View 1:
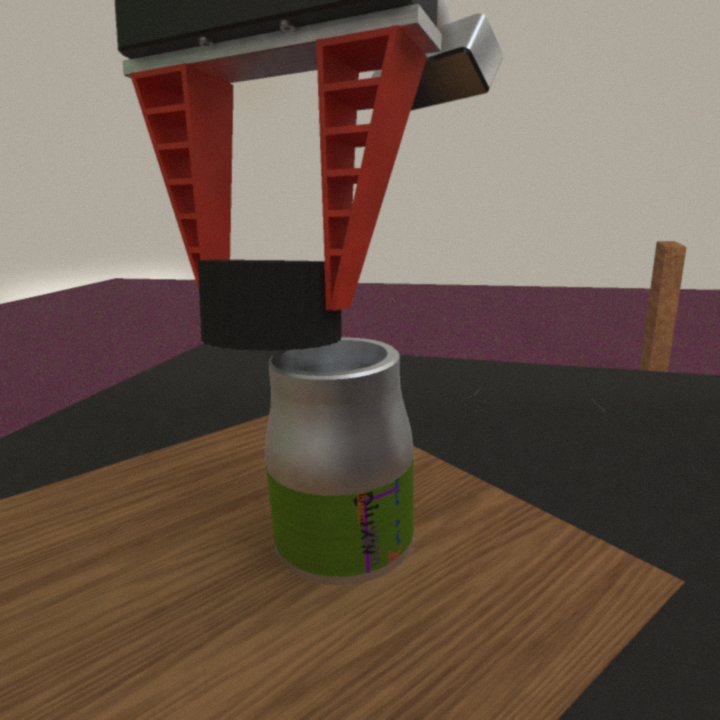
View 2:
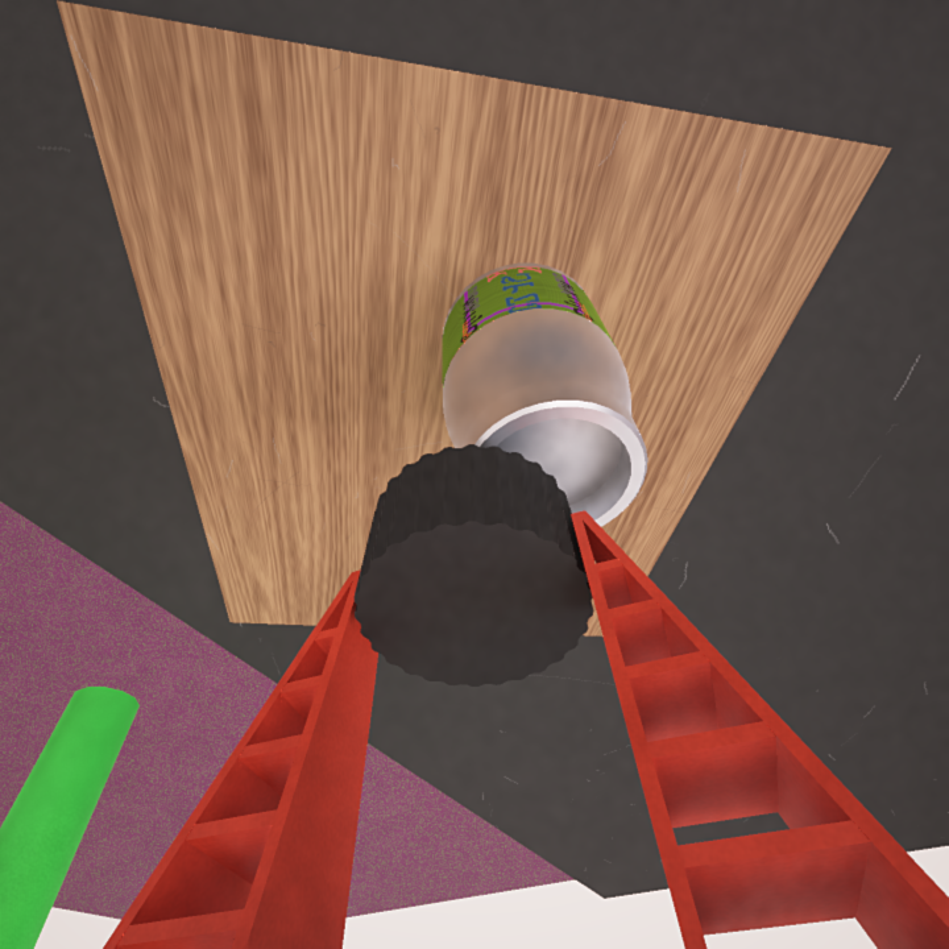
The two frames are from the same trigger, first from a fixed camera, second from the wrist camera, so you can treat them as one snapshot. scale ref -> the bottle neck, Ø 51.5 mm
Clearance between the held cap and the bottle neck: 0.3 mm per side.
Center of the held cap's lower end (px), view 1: (272, 338)
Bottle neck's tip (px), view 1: (334, 354)
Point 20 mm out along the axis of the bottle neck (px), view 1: (331, 304)
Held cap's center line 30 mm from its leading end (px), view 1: (271, 263)
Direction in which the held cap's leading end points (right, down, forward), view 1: [-0.02, 0.98, 0.20]
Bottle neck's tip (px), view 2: (554, 481)
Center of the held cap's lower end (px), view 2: (472, 529)
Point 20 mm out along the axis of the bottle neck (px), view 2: (568, 535)
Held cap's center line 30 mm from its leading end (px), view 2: (473, 612)
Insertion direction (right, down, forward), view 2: [-0.05, -0.65, 0.75]
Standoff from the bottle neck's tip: 5.6 mm
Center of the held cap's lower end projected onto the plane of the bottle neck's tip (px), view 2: (472, 515)
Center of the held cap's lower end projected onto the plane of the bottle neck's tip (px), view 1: (274, 351)
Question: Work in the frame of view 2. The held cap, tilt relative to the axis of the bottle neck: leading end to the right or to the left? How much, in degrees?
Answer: Right, 1°
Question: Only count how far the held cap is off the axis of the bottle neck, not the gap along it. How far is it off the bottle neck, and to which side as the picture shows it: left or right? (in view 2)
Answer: 24.6 mm to the left
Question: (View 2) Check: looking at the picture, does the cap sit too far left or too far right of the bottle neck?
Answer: Too far left
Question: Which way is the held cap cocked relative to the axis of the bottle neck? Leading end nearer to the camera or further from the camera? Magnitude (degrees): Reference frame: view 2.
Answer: Further, 7°
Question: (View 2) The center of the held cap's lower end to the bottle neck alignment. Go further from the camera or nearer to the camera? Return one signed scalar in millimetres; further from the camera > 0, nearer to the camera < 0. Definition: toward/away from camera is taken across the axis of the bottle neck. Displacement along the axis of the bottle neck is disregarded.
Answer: -8.3
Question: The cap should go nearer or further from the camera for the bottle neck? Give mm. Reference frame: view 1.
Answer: Nearer, 10.2 mm.
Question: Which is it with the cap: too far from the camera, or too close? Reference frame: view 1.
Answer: Too far from the camera, 10.2 mm.
